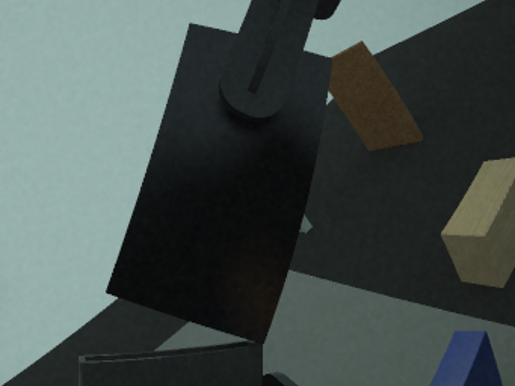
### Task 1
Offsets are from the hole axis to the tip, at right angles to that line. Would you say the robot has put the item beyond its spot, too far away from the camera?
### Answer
Yes
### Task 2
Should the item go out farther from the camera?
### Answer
No
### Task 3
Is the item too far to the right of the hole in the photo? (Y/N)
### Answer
Y
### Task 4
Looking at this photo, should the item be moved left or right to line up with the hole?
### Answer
It should be moved left.
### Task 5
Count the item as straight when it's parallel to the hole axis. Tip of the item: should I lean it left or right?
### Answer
Right.
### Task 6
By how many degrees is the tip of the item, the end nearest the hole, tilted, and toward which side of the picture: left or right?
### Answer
21° to the left
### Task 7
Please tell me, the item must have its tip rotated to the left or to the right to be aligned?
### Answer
To the right.
